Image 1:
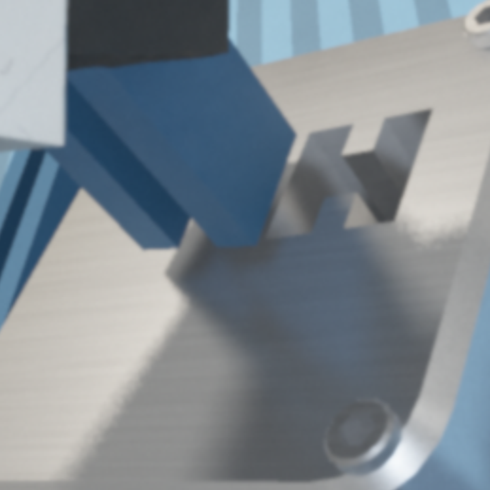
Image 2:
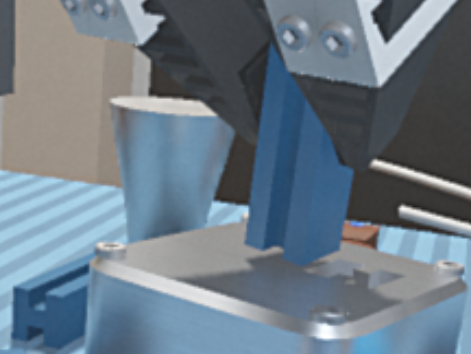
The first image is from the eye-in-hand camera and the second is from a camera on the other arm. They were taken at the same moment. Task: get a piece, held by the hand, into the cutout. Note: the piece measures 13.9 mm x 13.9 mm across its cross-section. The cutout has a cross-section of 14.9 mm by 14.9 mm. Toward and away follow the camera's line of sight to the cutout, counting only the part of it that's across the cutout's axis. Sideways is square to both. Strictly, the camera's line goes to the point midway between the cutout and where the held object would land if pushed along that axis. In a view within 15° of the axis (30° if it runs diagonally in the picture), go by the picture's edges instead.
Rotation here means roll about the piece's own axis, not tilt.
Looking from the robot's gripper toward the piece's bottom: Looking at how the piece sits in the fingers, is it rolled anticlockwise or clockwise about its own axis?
Anticlockwise
